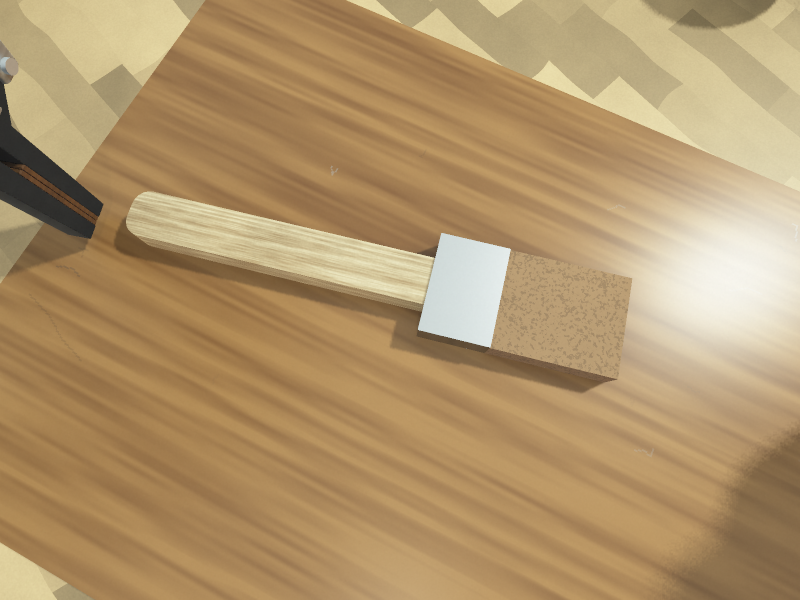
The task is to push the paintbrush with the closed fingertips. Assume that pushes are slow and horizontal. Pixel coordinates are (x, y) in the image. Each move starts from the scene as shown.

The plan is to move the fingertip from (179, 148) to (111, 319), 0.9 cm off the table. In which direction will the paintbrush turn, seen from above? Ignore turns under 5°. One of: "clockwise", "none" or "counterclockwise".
counterclockwise

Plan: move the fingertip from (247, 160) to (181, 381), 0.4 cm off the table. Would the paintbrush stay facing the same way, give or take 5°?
No.

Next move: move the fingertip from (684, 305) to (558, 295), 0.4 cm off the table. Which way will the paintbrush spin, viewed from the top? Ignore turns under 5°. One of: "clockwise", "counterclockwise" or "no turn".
no turn
